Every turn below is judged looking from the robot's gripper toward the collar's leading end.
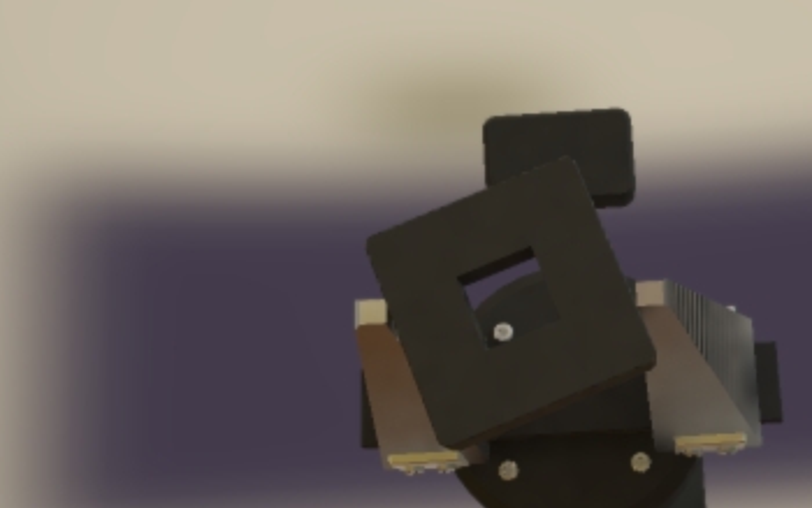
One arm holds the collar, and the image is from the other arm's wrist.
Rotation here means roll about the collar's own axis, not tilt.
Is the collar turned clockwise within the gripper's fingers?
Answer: Yes
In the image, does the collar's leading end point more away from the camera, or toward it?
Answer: Toward
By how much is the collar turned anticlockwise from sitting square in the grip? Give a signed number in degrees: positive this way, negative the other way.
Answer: -19.3
